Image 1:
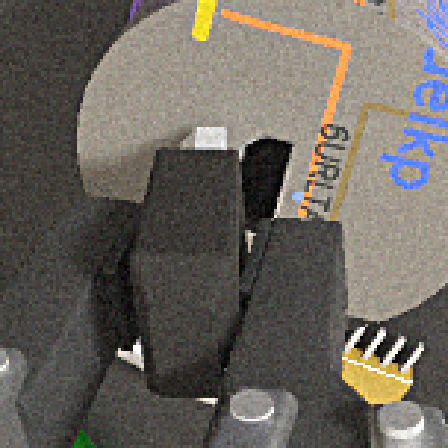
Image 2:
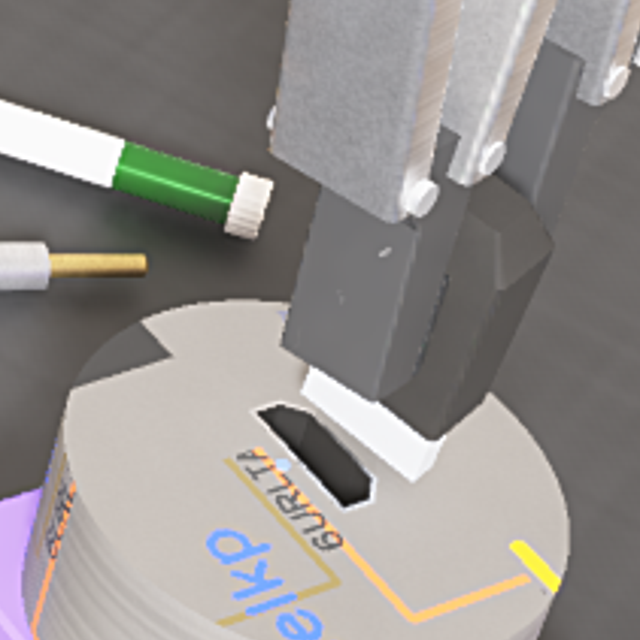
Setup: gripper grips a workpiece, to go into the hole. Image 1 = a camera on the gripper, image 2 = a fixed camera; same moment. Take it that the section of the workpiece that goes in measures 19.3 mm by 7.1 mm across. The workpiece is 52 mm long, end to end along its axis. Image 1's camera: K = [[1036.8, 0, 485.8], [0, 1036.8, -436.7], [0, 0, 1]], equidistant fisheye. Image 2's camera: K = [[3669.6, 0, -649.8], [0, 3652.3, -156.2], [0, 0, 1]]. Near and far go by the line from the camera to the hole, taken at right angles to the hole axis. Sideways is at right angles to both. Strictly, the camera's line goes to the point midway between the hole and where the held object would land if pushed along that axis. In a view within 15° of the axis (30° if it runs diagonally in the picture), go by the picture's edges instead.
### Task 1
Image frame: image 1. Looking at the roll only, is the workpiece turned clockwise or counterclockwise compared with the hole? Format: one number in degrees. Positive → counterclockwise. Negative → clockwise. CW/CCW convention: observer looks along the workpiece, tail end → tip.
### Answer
15.6
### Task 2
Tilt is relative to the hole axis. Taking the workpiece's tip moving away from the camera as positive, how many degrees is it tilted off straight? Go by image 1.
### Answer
7.8°
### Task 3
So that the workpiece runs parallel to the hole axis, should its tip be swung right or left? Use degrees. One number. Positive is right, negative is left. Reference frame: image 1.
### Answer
5.3
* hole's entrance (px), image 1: (258, 185)
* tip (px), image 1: (206, 178)
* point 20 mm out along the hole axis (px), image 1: (241, 252)
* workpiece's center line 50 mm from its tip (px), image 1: (187, 345)
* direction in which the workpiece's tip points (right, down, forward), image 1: [-0.20, 0.15, 0.97]
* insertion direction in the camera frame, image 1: [-0.07, 0.05, 1.00]
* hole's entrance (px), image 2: (319, 452)
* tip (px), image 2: (371, 424)
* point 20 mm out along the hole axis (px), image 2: (355, 348)
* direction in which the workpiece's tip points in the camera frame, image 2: [-0.05, 0.70, 0.71]
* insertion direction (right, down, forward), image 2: [-0.08, 0.80, 0.59]
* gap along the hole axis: 2.5 mm
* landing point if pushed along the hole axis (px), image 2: (367, 437)
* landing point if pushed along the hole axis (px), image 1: (209, 171)
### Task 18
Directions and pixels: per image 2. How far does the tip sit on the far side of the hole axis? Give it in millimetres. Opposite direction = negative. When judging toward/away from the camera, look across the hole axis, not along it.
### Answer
6.3
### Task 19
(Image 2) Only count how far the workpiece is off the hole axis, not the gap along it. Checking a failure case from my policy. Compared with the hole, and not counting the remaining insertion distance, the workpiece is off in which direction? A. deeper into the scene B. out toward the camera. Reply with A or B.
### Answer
A
